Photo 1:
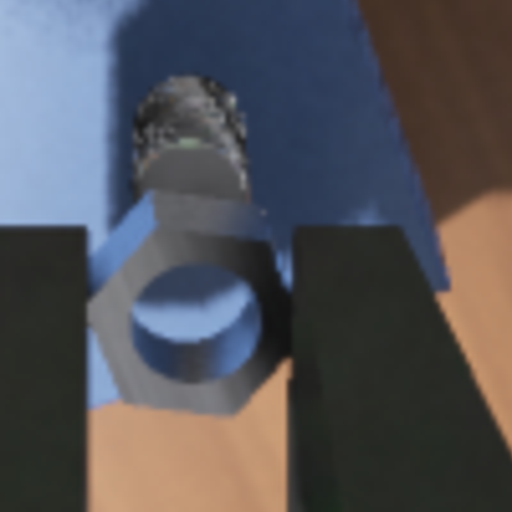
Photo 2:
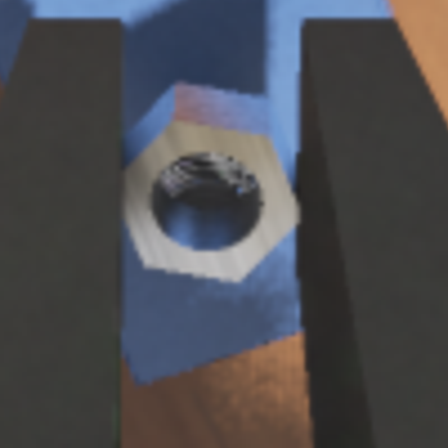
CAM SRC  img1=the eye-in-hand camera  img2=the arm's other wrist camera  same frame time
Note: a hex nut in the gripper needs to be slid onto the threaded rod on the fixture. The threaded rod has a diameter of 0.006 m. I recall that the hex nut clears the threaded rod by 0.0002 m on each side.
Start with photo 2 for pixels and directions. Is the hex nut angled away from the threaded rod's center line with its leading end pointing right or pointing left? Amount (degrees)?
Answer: Right, 4°
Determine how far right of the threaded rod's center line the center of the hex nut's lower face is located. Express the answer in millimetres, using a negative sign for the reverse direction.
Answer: +0.5
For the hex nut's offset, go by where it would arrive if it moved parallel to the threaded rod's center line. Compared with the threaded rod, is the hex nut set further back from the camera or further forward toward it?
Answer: Further forward
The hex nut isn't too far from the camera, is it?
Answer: No, it isn't.
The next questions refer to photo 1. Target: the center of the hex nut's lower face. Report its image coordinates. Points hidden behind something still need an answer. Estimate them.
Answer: (187, 282)
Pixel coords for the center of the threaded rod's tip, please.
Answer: (190, 195)
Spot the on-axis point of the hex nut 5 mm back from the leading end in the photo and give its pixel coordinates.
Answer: (195, 323)
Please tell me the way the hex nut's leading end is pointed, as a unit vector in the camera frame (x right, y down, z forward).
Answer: [-0.05, -0.40, 0.92]
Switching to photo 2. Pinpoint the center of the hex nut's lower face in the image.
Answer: (209, 160)
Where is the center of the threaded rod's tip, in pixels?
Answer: (206, 223)
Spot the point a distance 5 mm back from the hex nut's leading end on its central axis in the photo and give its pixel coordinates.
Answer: (206, 201)
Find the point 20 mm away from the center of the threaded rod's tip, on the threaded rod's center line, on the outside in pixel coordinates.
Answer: (220, 410)
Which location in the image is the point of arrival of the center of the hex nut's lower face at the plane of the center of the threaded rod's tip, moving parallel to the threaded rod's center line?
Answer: (208, 156)
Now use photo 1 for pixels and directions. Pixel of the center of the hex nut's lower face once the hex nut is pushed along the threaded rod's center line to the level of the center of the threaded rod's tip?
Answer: (187, 278)
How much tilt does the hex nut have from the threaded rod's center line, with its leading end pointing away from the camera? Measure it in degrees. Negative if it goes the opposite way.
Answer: 0
